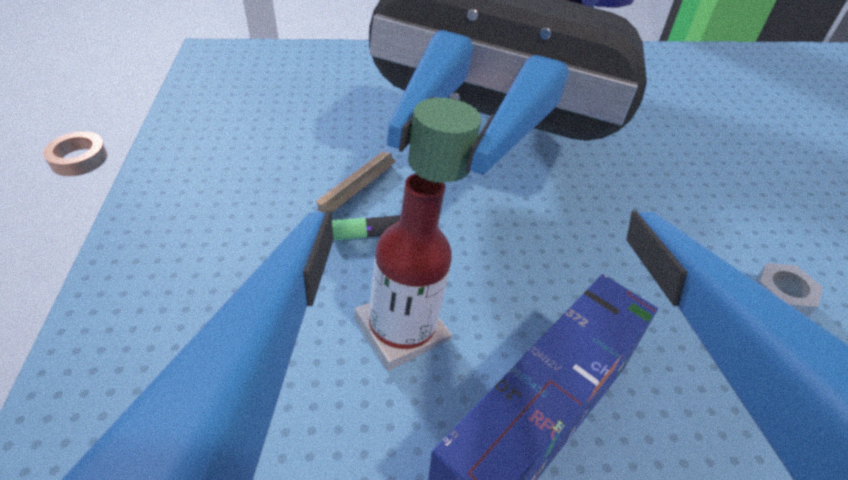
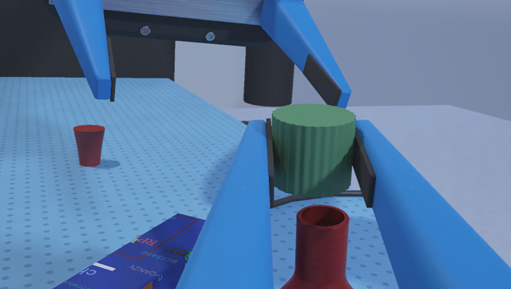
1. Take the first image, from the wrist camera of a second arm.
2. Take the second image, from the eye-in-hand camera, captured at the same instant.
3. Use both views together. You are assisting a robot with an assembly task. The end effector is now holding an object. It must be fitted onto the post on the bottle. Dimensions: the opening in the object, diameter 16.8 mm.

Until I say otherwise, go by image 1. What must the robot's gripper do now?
Shift the object 3.6 mm left and 1.3 mm away from the camera. Then slide it straight on.
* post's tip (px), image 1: [425, 183]
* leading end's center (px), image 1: [439, 163]
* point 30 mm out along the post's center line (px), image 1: [437, 109]
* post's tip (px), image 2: [322, 215]
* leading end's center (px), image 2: [310, 180]
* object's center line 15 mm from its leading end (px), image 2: [313, 128]
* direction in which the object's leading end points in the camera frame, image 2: [-0.01, 0.94, 0.33]
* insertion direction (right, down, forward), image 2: [0.00, 0.94, 0.33]
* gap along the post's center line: 10.6 mm
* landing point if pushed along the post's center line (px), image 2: [309, 215]
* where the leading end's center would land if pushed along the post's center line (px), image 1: [435, 187]
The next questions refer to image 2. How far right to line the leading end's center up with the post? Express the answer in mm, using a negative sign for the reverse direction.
3.9
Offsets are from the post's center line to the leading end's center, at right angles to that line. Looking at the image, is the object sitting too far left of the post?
Yes
